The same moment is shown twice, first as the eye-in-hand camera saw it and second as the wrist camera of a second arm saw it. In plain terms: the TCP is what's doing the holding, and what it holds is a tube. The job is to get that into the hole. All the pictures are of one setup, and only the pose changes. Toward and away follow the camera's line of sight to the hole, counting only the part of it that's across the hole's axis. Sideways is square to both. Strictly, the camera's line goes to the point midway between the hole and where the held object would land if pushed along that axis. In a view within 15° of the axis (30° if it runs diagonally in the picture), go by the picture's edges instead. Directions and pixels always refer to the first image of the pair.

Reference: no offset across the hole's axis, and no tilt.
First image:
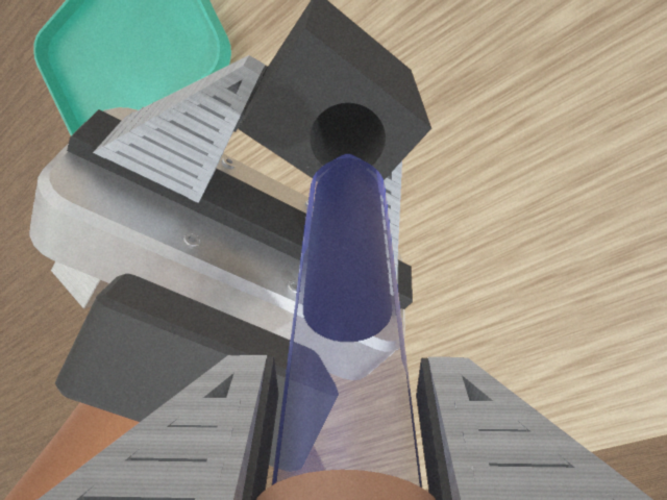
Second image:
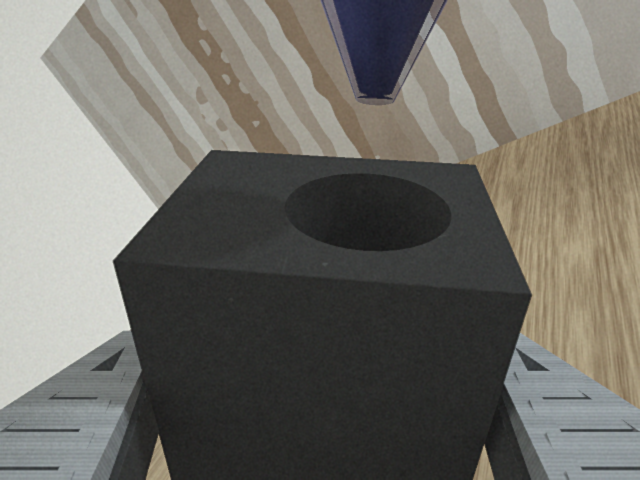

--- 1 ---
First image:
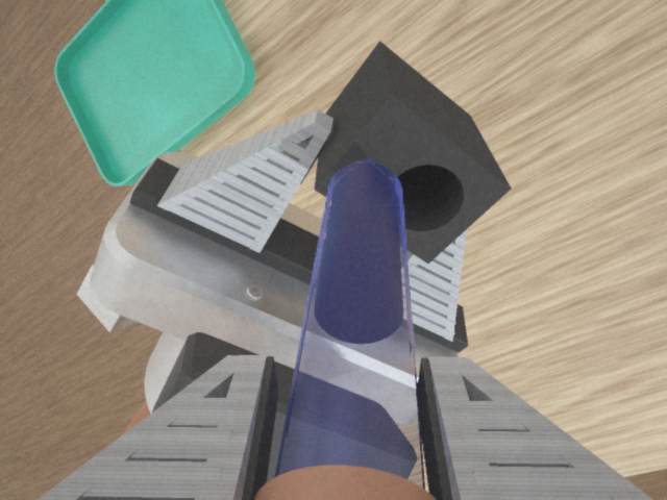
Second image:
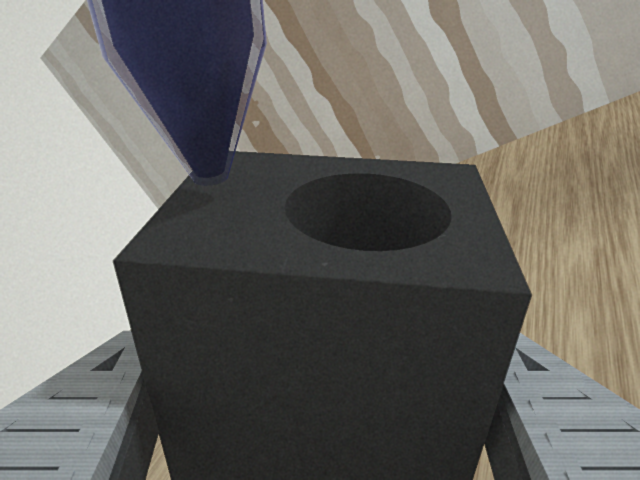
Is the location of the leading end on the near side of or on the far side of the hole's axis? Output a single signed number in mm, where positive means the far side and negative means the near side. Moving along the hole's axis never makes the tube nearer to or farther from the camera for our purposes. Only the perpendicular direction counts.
-13

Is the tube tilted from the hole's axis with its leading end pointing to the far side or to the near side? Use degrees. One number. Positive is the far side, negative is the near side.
+1
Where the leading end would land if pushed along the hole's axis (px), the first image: (366, 161)
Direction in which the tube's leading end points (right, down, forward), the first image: [0.08, -0.58, 0.81]
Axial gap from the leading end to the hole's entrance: 3 mm

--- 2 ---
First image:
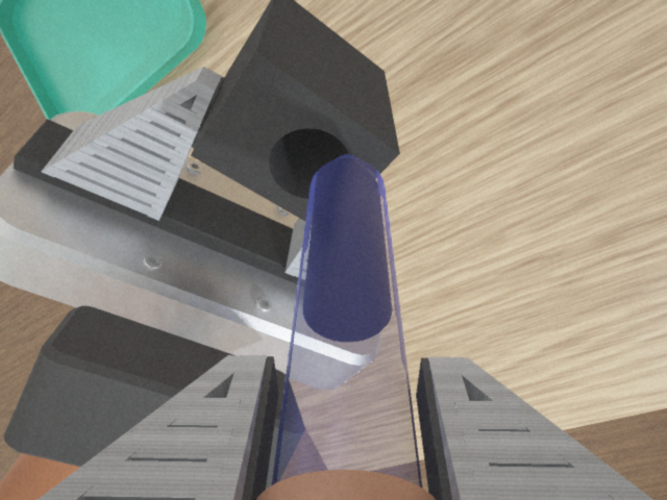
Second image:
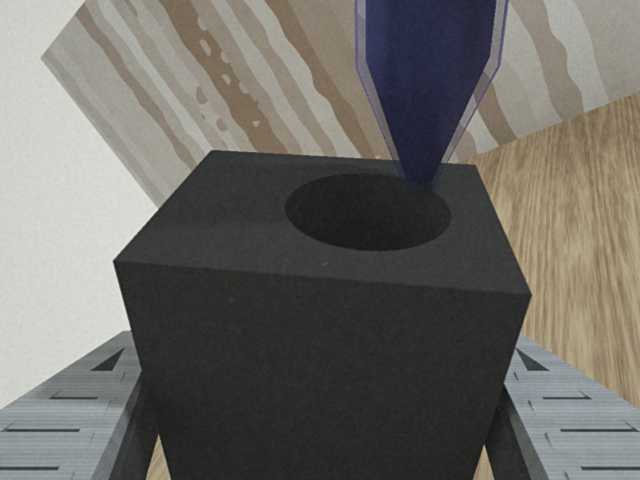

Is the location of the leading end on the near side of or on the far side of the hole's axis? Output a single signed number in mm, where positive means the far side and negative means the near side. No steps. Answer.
-1

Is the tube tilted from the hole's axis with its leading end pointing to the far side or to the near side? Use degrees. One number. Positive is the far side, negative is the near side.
+5
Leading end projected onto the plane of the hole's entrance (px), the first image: (347, 161)
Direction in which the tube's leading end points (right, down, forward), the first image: [0.02, -0.60, 0.80]
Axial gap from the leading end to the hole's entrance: 0 mm

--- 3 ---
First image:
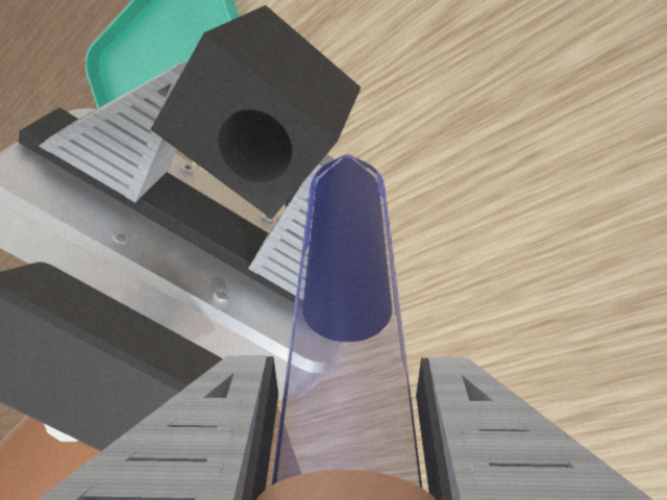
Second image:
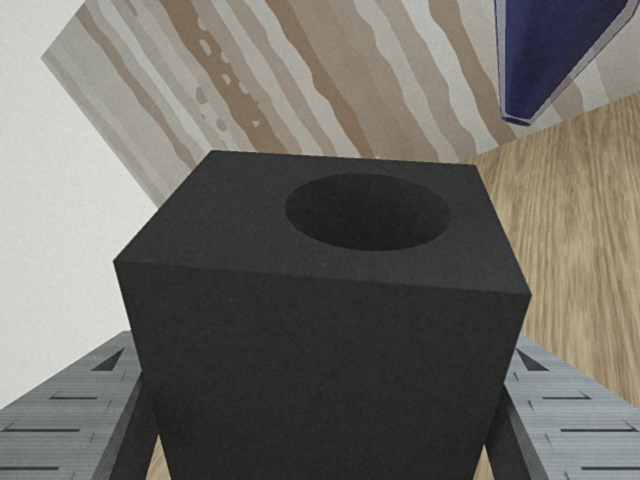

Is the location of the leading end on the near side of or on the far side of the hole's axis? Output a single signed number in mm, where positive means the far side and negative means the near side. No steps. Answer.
-12
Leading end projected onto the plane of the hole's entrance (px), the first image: (351, 151)
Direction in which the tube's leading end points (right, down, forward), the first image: [0.02, -0.60, 0.80]
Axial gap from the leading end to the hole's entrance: 6 mm

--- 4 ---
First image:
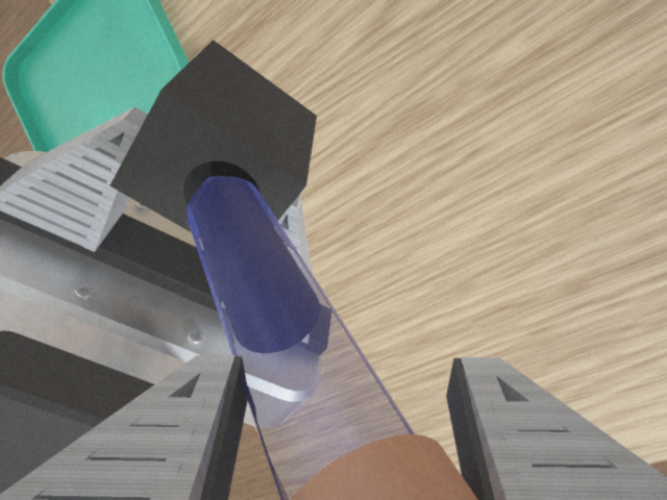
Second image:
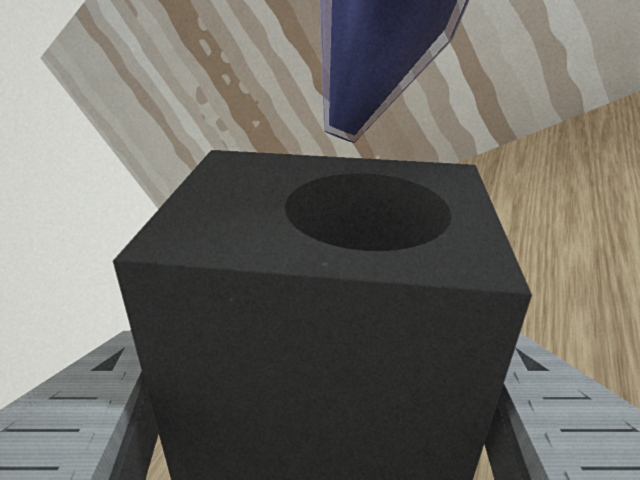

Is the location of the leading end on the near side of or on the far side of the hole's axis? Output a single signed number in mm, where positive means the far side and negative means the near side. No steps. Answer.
-6

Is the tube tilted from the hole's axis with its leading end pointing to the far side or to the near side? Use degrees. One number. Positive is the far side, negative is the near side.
+14
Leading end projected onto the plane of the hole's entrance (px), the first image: (219, 172)
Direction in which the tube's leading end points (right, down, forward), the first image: [-0.39, -0.51, 0.77]
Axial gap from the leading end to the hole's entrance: 6 mm
